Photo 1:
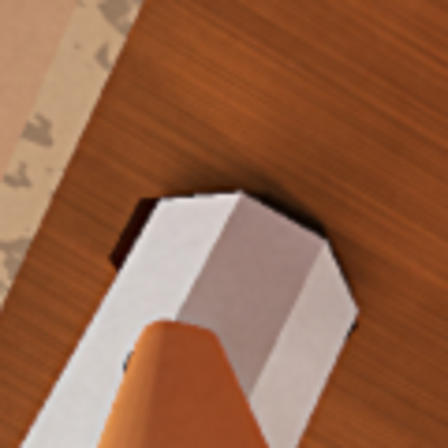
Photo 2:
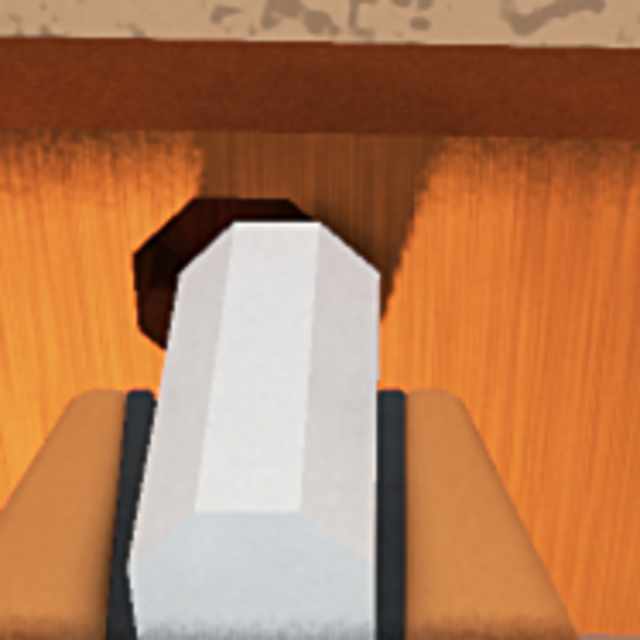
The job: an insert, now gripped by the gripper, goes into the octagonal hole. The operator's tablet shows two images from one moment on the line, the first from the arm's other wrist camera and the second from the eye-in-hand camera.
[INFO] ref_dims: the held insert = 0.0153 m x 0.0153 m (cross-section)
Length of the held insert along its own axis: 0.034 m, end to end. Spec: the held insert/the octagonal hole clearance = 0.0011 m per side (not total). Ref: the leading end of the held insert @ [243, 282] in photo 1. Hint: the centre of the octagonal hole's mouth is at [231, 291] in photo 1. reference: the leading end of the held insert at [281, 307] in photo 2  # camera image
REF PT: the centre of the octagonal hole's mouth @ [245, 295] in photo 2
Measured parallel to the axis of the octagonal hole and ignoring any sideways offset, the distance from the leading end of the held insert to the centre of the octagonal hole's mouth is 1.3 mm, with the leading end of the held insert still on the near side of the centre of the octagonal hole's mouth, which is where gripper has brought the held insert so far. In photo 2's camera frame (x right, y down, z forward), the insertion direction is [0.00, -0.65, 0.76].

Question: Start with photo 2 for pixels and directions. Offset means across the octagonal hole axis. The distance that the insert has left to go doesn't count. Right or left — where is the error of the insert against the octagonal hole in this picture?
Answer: Right
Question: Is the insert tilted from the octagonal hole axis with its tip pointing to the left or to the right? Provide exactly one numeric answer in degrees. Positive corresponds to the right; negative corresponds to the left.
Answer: 0
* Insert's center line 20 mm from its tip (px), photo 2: [266, 467]
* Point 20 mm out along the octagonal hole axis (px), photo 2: [225, 452]
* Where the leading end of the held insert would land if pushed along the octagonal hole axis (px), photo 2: [282, 299]
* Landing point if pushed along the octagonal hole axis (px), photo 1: [250, 270]
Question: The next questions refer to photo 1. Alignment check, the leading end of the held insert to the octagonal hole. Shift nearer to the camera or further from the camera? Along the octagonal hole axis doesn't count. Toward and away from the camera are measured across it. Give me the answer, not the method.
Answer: Further
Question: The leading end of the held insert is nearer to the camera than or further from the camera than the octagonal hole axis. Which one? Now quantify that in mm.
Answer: Nearer, 3 mm
